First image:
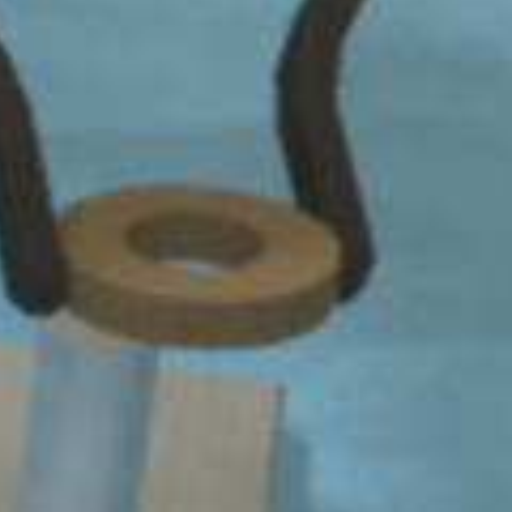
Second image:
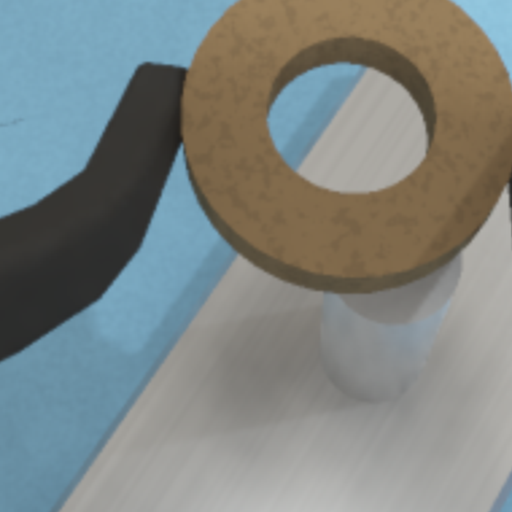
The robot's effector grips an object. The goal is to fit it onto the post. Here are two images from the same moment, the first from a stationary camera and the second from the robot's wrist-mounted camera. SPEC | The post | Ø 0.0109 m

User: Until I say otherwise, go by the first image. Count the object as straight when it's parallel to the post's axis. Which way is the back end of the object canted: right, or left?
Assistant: It's canted left.
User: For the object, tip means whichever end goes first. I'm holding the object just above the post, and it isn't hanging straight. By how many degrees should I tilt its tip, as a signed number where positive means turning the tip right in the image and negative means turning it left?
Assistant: -3°
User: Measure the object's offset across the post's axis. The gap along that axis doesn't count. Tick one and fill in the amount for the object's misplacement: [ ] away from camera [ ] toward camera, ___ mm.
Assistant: Toward camera, 4.5 mm
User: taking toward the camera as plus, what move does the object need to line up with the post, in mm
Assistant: -4.5 mm
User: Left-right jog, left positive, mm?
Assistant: 7.5 mm
